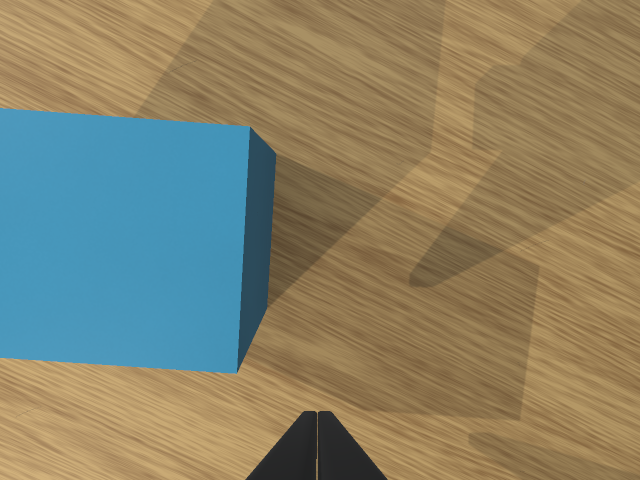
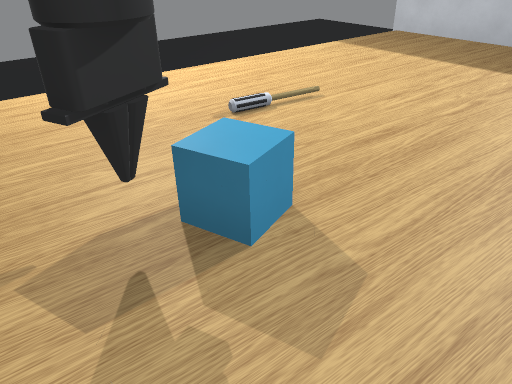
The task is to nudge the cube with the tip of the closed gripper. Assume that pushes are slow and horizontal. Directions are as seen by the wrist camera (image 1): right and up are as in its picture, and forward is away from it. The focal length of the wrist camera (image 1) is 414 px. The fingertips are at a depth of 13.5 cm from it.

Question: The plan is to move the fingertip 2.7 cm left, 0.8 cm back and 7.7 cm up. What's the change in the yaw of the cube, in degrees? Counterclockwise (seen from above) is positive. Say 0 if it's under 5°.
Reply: 14
